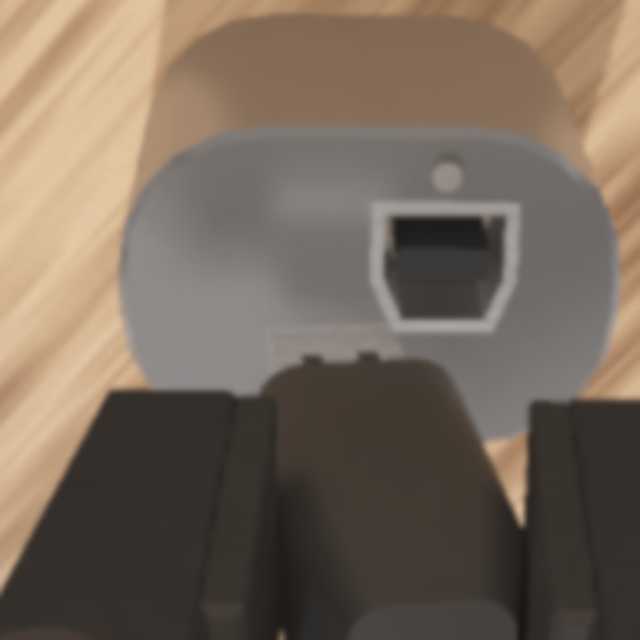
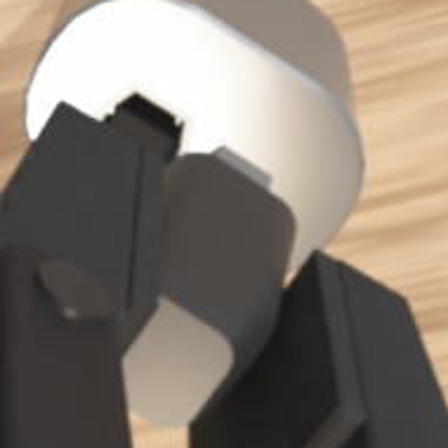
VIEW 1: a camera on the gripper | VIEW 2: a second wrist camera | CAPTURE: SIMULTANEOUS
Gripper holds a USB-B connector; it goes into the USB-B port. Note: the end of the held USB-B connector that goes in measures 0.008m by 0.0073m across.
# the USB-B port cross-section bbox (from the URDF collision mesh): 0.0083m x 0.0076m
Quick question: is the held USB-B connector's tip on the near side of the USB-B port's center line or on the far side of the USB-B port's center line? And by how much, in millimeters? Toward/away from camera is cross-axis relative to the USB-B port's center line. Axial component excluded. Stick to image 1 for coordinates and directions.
Far side, 2.8 mm
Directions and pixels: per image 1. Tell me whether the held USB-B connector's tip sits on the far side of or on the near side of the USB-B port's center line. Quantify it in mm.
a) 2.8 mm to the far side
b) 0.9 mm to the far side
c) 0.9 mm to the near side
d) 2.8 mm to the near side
a
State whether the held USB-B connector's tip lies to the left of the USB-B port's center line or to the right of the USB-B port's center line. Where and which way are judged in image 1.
Left
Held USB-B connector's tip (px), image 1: [328, 376]
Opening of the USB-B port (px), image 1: [444, 268]
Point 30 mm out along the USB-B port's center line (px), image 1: [475, 459]
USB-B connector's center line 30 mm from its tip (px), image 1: [405, 604]
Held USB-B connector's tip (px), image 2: [226, 189]
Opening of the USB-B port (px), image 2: [140, 136]
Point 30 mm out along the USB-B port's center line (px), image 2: [113, 268]
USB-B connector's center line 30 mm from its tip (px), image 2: [176, 319]
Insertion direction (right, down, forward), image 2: [0.04, -0.49, 0.87]
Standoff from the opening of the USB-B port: 10.2 mm
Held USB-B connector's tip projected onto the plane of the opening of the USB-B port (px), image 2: [228, 149]
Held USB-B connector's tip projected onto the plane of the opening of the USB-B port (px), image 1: [326, 317]
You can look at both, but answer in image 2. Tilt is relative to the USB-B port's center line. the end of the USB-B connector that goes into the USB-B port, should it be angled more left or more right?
left
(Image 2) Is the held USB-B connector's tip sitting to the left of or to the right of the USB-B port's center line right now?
Right
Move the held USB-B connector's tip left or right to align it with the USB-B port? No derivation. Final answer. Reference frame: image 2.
Left
